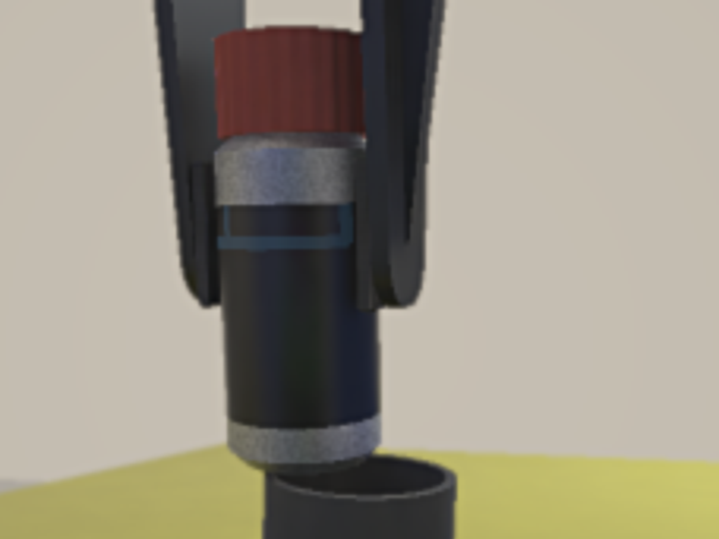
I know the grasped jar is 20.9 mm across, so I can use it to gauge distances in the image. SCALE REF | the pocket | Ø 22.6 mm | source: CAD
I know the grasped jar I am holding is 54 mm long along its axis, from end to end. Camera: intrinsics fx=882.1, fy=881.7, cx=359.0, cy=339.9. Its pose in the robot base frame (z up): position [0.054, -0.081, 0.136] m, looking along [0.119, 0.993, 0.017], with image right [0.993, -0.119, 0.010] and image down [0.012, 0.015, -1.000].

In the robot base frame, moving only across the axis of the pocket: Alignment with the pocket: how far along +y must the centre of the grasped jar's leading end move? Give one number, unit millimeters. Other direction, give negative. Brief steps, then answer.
Move right ≈ 7.3 mm, along [1.00, -0.09, -0.02]
Move farther from the camera ≈ -4.7 mm, along [0.09, 0.99, 0.11]
y: 7.3 × -0.09 + -4.7 × 0.99 = -5.3 mm
=> -5.3
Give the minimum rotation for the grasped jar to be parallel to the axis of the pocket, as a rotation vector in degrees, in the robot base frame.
[-3, 3, 0]
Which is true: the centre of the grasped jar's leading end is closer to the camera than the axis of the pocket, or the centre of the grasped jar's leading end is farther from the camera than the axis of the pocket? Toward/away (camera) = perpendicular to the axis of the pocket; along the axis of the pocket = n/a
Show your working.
Leading end at (305, 456), pocket at (360, 472)
Gap along the axis ≈ 1.0 mm
Pushed straight in, it lands at (305, 463)
Its miss has a component of 8.3 px farther from the camera
Scale that way ≈ 1.76 px/mm
Offset = 8.3 / 1.76 = 4.7 mm
=> farther
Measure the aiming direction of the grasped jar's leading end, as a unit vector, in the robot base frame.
[0.05, 0.16, -0.99]
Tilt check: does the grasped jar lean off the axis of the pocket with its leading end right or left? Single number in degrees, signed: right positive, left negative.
+3
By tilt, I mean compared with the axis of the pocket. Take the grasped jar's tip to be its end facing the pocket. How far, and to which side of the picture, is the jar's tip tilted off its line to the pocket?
3° to the right
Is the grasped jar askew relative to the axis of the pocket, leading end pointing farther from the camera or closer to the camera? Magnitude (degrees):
3° farther
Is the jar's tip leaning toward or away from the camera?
It's leaning away from the camera.
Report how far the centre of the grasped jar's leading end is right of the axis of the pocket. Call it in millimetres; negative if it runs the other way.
-7.3
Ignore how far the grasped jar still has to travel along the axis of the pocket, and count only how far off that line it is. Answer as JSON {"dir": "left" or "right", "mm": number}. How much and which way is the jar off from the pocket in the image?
{"dir": "left", "mm": 7.3}
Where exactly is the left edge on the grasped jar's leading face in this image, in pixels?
(243, 457)
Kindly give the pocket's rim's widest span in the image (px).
172
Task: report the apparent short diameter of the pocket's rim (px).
41
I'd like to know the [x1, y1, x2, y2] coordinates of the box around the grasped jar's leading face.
[243, 439, 367, 474]
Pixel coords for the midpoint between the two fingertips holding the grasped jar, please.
(305, 304)
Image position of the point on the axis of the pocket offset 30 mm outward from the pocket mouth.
(367, 243)
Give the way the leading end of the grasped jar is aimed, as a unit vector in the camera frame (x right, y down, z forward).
[0.02, 0.99, 0.15]
